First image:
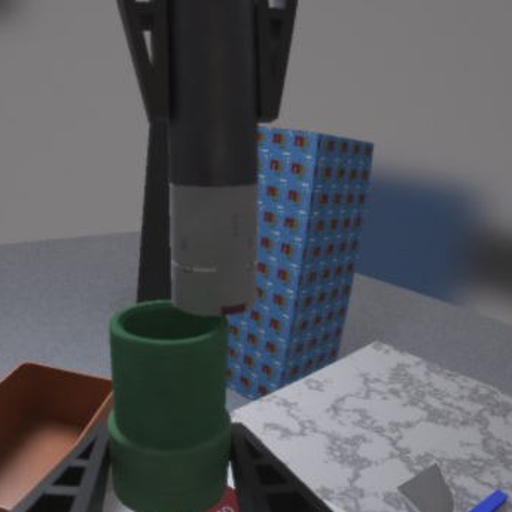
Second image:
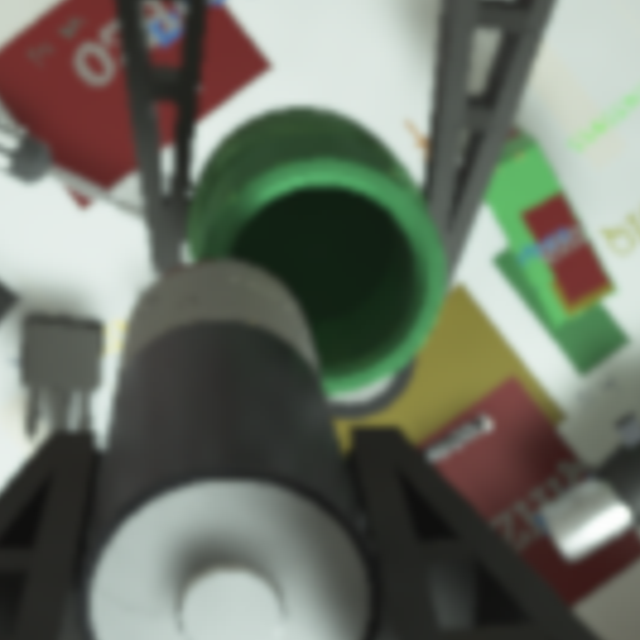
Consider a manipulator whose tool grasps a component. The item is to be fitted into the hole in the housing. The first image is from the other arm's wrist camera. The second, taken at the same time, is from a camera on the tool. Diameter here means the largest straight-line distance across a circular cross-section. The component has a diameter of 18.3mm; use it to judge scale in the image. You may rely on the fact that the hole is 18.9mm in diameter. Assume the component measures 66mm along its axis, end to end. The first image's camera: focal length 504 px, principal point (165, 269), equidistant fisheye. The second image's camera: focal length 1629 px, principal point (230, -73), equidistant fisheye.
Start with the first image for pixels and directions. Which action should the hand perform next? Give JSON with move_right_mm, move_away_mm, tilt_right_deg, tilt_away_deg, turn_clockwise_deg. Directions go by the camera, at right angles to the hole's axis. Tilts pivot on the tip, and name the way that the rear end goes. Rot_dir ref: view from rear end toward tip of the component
{"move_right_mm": -9.5, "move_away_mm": -8.3, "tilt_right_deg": 1, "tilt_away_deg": -1, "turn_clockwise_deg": 0}
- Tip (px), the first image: (214, 302)
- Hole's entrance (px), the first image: (168, 319)
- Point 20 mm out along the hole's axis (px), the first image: (168, 222)
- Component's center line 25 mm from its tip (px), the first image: (213, 187)
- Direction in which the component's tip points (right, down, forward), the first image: [0.03, 0.96, 0.27]
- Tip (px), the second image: (214, 348)
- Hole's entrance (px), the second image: (322, 278)
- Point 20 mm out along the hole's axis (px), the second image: (337, 322)
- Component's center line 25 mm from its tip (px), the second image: (219, 420)
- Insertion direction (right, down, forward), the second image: [-0.01, 0.03, 1.00]
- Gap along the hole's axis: 0.7 mm
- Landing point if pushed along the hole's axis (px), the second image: (214, 346)
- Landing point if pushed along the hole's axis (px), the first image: (214, 305)

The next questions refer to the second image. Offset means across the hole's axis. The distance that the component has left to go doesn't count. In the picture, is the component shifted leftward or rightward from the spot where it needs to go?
It's shifted leftward.

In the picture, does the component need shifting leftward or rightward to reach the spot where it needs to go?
It needs shifting rightward.
